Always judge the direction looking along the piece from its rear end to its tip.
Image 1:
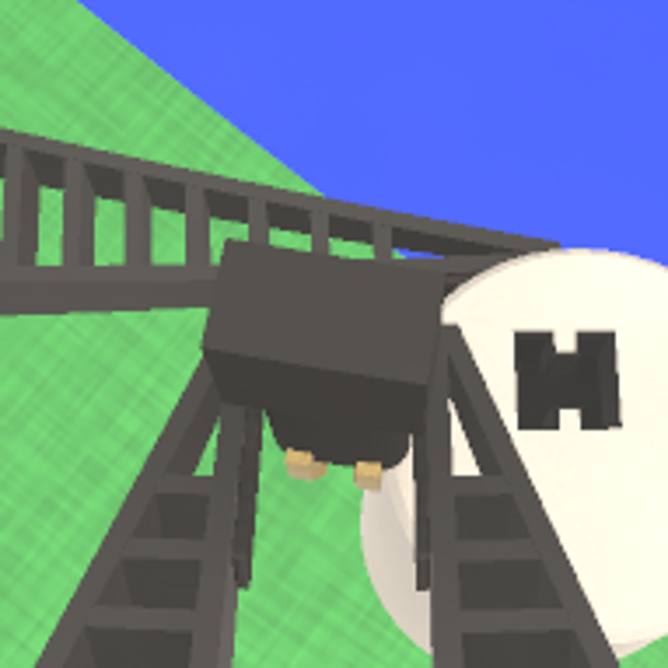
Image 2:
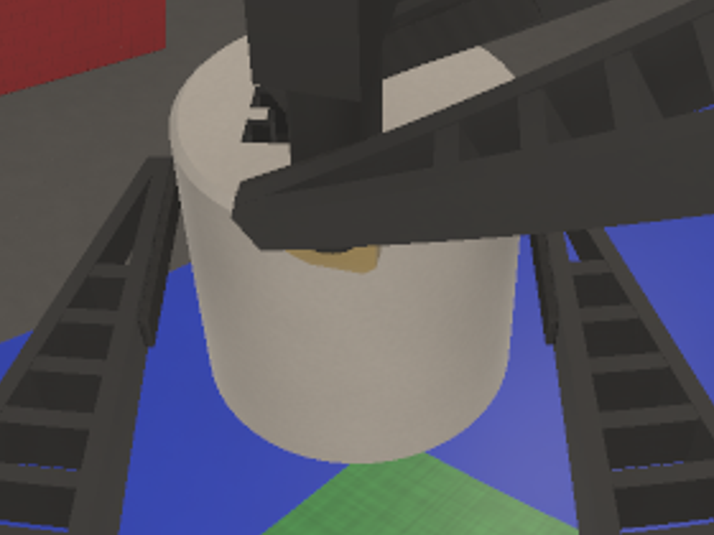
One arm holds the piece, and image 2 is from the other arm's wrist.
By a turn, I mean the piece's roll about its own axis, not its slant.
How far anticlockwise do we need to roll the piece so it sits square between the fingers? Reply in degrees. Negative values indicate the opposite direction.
10
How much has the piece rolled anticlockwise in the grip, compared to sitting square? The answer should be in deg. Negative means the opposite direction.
-10
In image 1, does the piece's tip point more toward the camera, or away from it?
Away
